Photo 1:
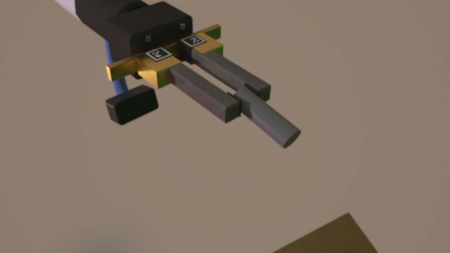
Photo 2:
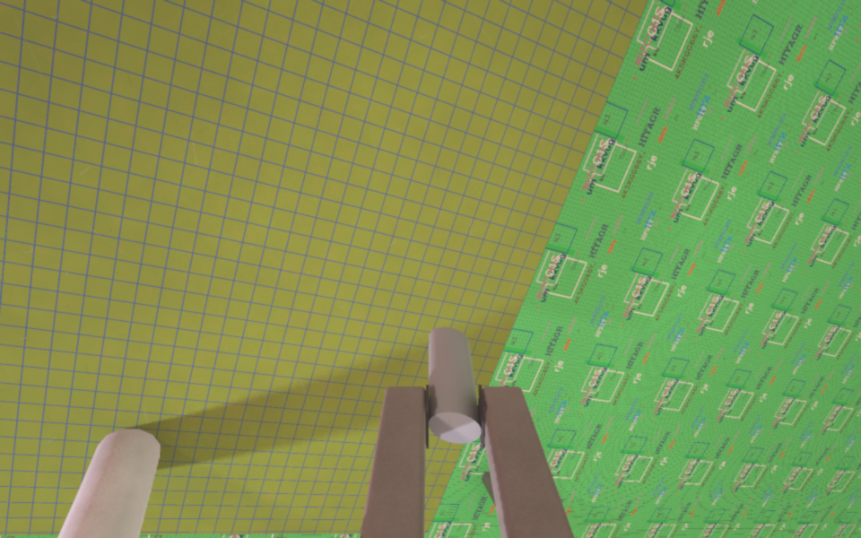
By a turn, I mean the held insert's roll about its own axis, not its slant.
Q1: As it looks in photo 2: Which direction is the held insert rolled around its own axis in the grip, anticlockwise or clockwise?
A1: Clockwise
